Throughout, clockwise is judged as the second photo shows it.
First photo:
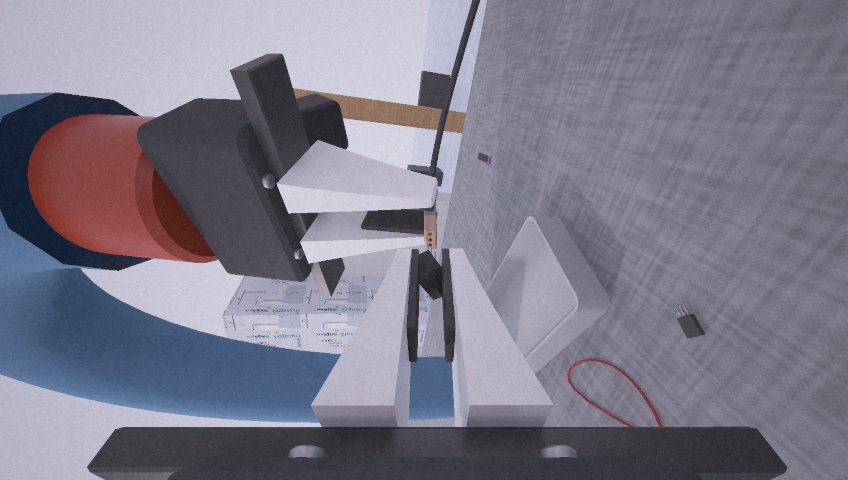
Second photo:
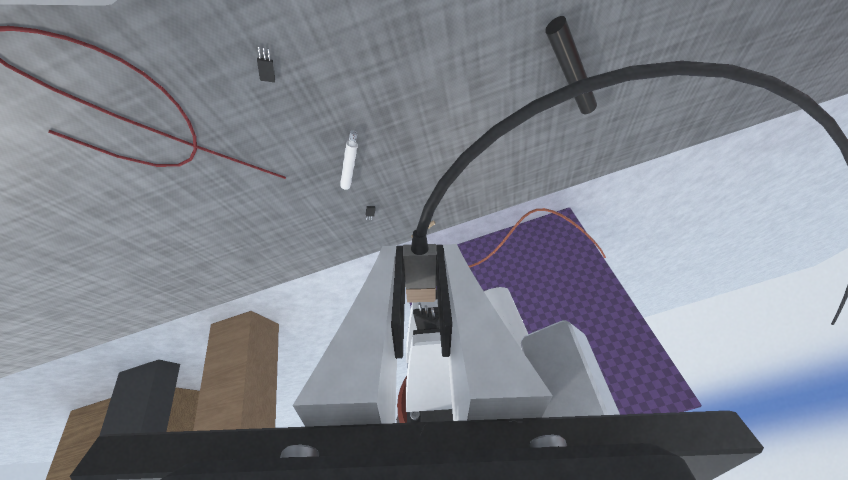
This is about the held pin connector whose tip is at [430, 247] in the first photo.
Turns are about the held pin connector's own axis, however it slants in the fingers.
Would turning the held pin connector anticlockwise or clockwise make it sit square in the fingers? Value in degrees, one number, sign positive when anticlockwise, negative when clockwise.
29.9

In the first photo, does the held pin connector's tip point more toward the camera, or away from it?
Away

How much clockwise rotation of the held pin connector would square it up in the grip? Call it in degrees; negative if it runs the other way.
-29.9
